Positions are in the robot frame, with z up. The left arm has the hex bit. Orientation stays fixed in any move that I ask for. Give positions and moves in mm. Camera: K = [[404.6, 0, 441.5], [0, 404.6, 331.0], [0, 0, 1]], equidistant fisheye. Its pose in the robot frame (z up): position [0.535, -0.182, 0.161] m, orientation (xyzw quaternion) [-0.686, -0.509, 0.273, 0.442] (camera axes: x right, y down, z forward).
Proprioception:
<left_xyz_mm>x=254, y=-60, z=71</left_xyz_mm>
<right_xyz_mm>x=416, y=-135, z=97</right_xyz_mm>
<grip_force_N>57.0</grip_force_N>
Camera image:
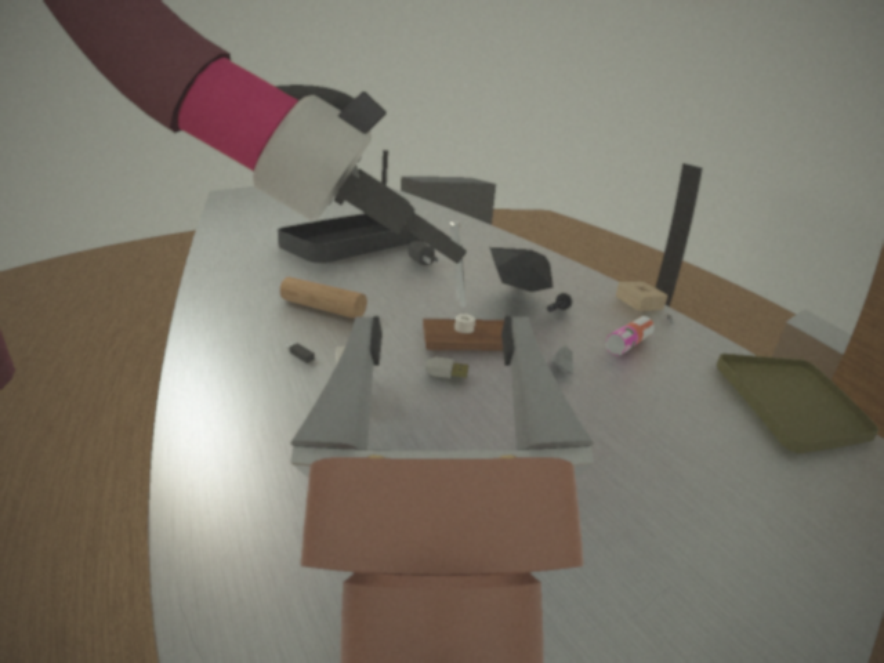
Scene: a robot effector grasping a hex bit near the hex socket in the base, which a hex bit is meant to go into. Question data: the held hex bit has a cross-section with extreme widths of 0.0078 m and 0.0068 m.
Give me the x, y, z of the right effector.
x=416, y=-135, z=97
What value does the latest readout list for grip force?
57.0 N
